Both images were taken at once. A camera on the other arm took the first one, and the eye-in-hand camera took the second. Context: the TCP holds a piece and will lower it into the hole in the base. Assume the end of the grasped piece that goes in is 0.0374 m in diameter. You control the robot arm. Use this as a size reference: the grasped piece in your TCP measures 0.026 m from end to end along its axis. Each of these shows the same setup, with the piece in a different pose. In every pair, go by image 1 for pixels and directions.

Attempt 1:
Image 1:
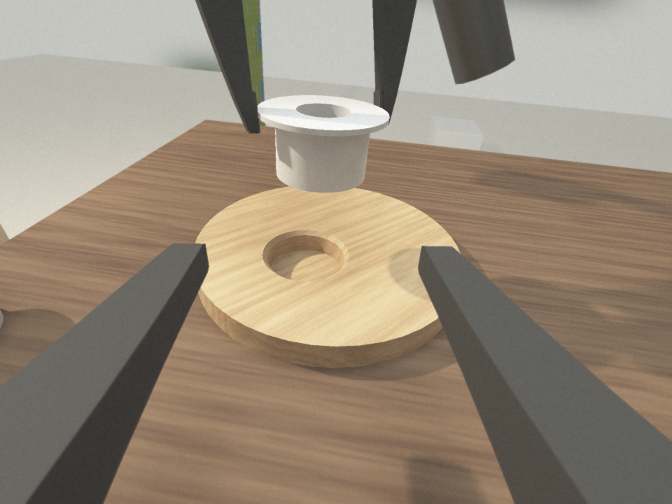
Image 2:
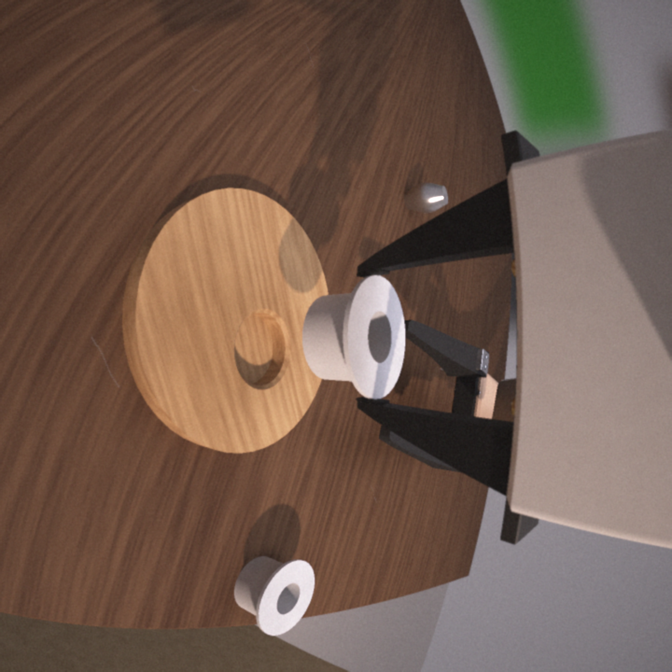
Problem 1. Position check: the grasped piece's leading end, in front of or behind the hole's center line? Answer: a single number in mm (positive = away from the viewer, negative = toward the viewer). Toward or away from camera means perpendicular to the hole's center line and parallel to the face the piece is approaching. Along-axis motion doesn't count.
2.9
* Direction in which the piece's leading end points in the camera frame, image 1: [-0.06, 0.82, 0.57]
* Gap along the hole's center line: 40.3 mm

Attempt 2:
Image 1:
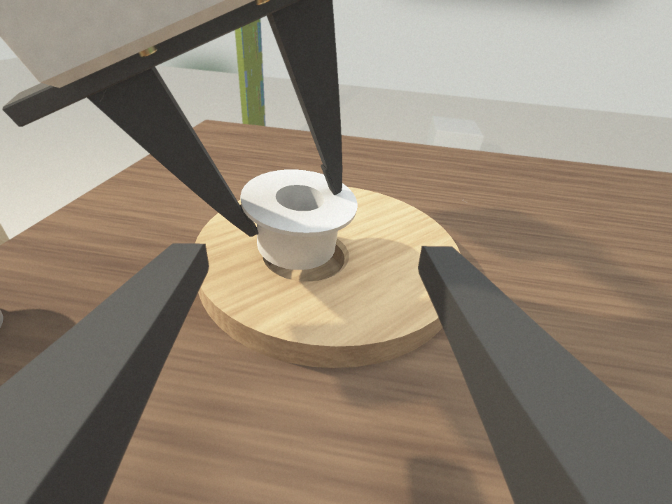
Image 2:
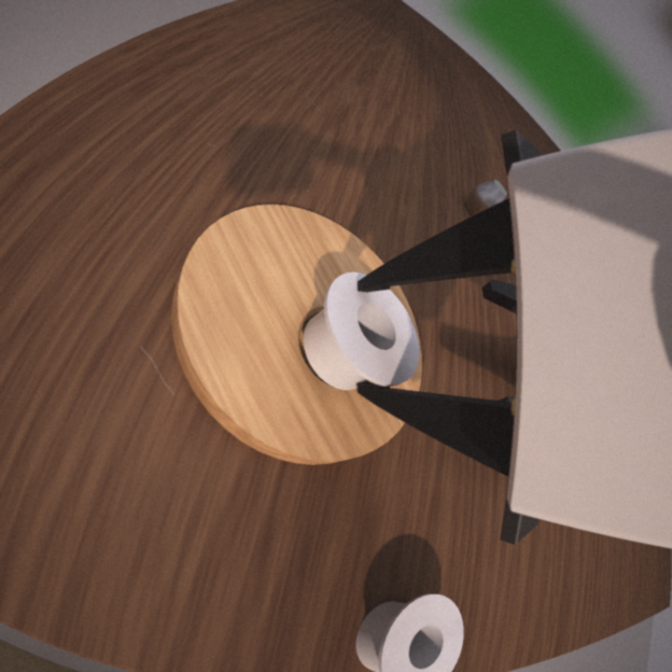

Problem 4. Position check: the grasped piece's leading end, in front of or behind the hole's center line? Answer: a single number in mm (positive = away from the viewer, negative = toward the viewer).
2.3
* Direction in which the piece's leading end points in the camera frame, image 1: [-0.13, 0.76, 0.64]
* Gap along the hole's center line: 4.2 mm
